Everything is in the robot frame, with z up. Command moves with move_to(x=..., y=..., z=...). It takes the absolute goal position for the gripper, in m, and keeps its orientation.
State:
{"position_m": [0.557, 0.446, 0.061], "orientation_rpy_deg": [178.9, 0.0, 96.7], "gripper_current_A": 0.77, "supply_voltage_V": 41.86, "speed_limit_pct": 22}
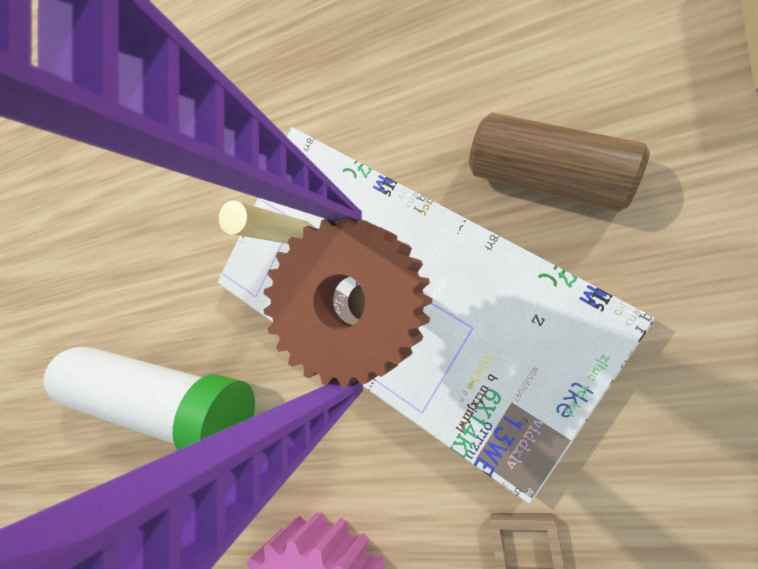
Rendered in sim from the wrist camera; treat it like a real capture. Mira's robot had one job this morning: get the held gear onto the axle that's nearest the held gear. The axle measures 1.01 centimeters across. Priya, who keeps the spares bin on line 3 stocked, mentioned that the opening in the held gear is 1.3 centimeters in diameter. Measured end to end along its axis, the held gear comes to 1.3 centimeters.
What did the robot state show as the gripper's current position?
[0.557, 0.446, 0.061]
